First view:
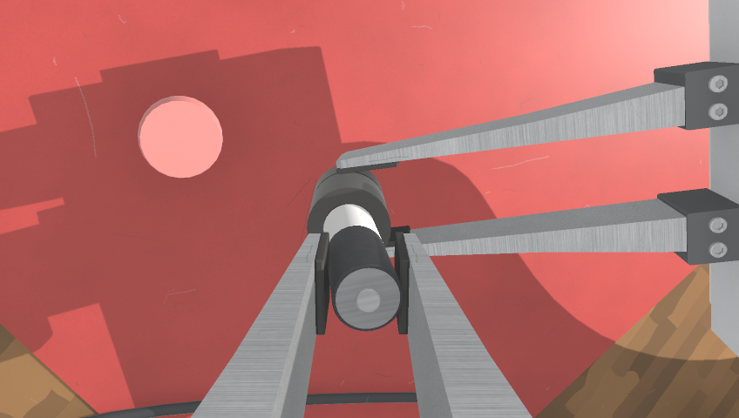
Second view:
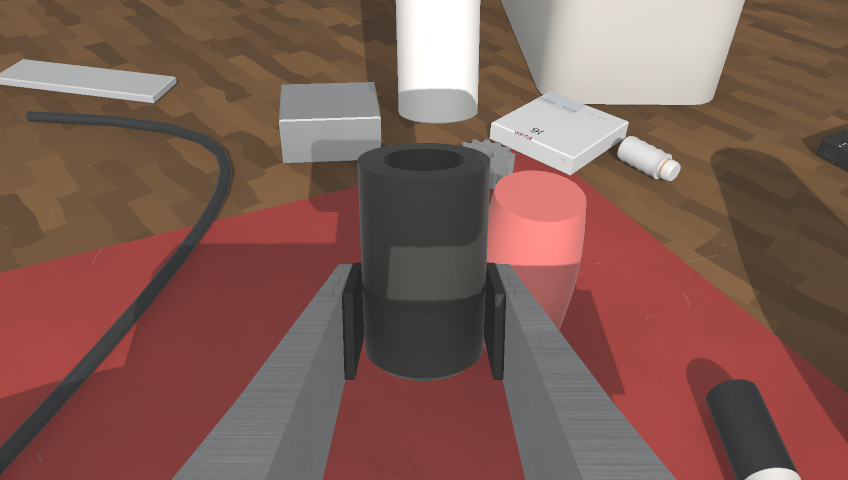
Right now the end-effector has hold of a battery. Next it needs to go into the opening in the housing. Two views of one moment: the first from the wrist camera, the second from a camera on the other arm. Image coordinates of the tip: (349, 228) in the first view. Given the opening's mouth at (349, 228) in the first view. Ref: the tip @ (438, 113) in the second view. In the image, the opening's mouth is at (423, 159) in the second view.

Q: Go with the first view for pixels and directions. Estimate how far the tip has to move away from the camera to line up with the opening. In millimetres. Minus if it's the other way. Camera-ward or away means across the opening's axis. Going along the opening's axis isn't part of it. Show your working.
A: The first view: tip at (349, 228), opening at (349, 228)
The second view: tip at (438, 113), opening at (423, 159)
Let g be the gap along the axis, d the offset away from the first view's camera, and s the offset to the right in the first view
s ≈ 0.0 mm
In the first view it looks -0.1 mm out along the axis: 0.28 g + 0.96 d = -0.1
In the second view it looks 8.3 mm out along the axis: 0.96 g + 0.04 d - 0.27 s = 8.3
Solving: g = 8.8 mm, d = -2.7 mm
Answer: 2.7
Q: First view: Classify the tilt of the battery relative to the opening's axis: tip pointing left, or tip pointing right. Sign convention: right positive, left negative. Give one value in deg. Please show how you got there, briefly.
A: Tip at (349, 228)
50 mm back along its center line: (368, 299)
If it were straight, that would be at (350, 299)
The difference has a component of 17.3 px right
At about 5.06 px/mm, that's 17.3 / 5.06 = 3.4 mm
Its rear end leans asin(3.4 / 50) = 4° that way, so its tip points left
Answer: -4
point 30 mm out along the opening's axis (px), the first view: (349, 262)
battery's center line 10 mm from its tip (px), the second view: (438, 57)
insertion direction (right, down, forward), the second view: [0.00, 0.92, 0.38]
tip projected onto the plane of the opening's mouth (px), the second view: (437, 159)
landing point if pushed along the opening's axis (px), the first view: (348, 220)
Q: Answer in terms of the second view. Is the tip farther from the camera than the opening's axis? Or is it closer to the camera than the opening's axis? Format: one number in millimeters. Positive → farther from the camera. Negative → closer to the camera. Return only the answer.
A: -0.3
